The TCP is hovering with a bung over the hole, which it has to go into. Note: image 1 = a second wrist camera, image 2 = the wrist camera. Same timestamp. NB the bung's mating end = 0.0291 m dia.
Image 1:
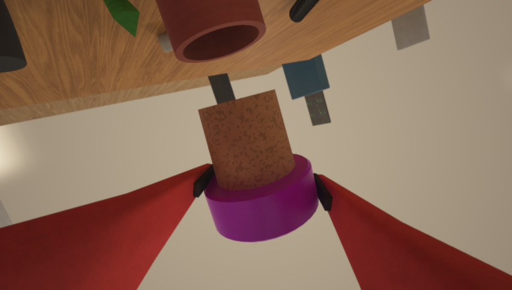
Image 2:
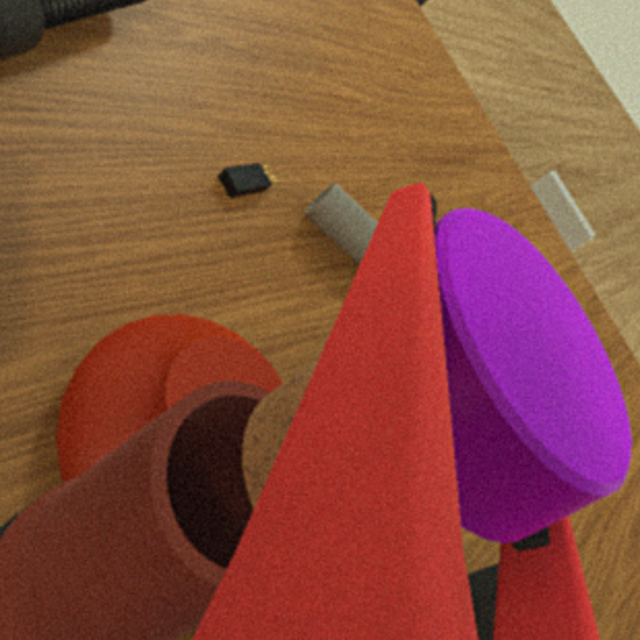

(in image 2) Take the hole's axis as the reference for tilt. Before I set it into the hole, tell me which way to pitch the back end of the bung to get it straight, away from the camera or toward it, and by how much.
Toward the camera by 5°

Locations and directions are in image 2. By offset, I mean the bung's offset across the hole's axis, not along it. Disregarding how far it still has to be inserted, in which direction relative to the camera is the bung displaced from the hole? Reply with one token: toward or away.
toward

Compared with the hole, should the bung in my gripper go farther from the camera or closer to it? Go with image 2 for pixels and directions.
It should go farther from the camera.

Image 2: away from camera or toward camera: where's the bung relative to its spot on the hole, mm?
toward camera, 6 mm

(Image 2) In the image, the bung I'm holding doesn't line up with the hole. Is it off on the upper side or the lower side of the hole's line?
lower
